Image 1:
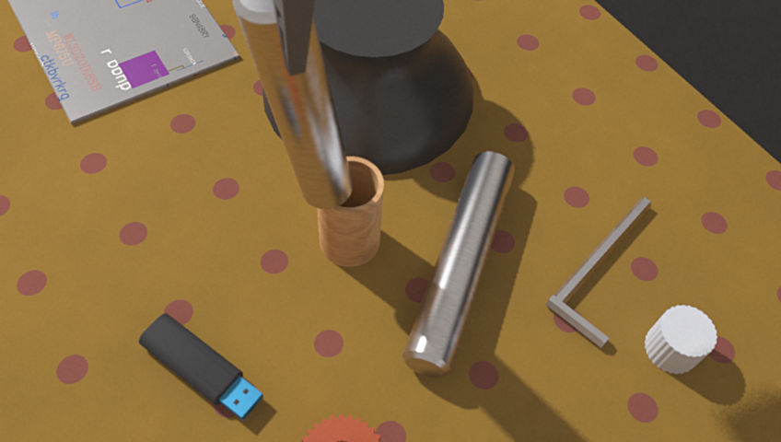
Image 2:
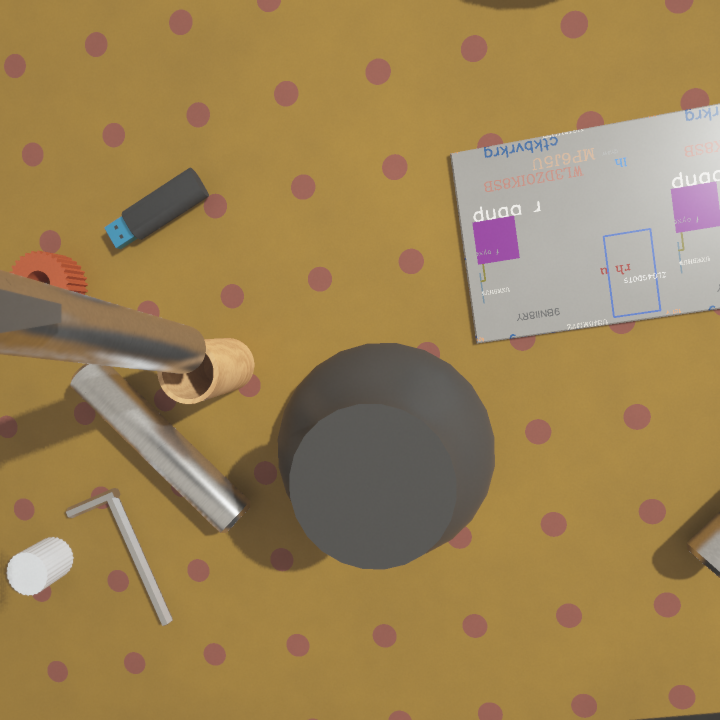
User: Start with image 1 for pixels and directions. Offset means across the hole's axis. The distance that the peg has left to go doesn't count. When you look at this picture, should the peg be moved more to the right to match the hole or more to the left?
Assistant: right
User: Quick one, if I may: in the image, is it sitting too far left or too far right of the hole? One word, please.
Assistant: left
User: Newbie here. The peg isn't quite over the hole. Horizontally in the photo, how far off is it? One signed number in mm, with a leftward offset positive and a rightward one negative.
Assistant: +8.8 mm
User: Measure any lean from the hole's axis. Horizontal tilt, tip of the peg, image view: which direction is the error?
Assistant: Right
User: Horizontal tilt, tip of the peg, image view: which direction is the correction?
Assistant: Left
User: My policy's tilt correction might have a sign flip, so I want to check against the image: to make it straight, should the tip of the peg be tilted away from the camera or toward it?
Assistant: The tip should be tilted toward the camera.
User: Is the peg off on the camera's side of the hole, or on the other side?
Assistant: the camera's side
